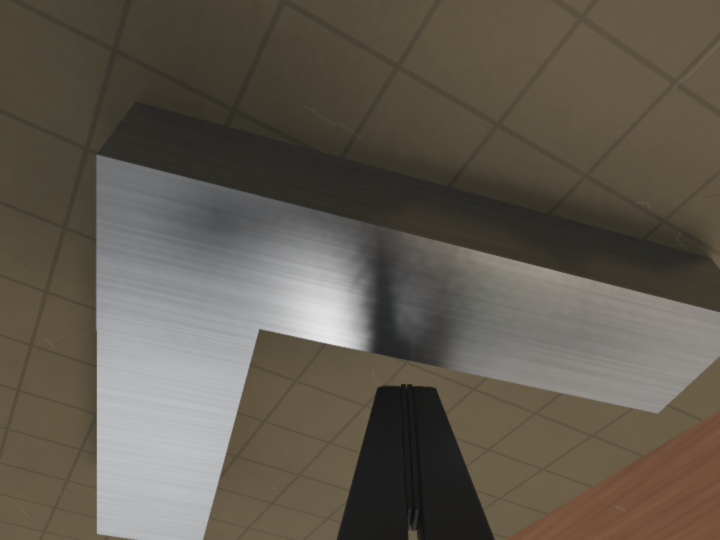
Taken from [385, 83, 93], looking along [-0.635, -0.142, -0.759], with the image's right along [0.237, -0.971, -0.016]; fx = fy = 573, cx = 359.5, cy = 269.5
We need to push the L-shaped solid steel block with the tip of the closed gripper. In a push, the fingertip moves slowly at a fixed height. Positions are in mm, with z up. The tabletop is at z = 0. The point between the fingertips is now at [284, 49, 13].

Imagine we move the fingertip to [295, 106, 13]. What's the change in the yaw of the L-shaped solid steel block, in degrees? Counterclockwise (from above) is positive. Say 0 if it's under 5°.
0

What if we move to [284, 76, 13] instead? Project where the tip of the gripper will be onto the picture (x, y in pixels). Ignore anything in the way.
[284, 375]

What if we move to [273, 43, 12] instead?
[414, 426]

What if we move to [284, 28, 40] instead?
[513, 526]

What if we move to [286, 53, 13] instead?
[390, 387]
